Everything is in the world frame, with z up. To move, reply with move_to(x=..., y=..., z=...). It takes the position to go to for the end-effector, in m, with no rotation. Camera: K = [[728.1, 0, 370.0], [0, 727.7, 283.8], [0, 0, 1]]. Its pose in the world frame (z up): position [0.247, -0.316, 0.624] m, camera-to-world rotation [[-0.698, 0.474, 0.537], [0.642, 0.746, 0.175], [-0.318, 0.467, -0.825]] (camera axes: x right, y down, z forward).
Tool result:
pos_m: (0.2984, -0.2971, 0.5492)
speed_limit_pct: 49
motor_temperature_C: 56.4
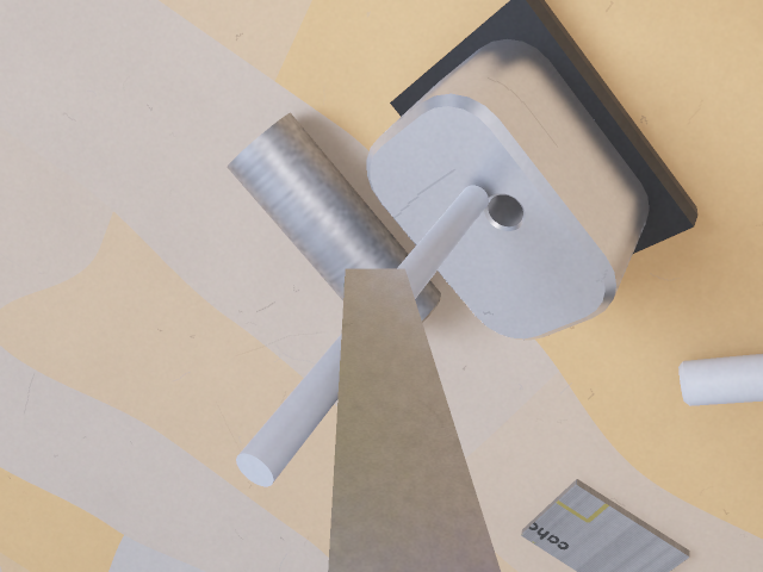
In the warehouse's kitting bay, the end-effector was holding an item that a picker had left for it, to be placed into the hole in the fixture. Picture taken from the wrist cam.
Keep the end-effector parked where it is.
move_to(x=0.2984, y=-0.2971, z=0.5492)
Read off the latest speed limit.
49%
